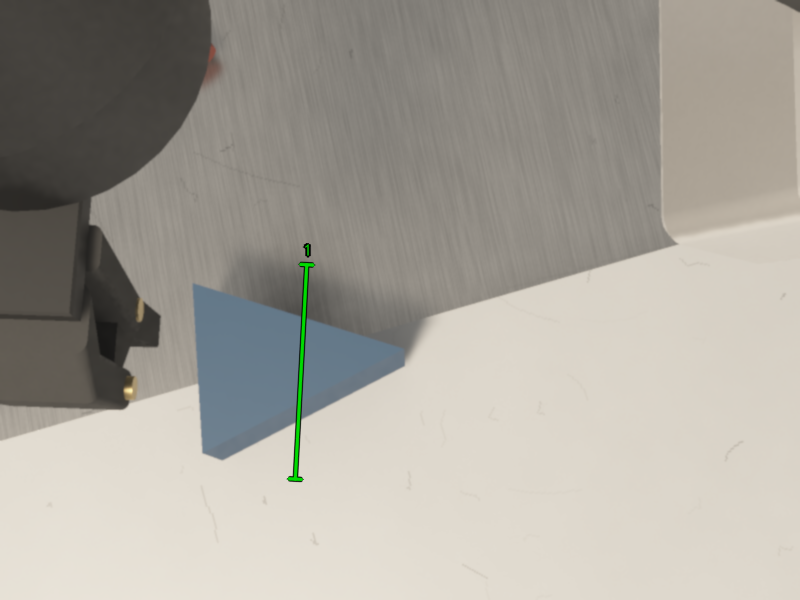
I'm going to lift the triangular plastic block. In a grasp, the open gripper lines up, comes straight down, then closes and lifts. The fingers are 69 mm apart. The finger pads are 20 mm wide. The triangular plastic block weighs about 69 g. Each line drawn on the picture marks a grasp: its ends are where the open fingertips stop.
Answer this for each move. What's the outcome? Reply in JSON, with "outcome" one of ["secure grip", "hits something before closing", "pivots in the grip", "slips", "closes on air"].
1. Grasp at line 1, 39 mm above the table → {"outcome": "secure grip"}
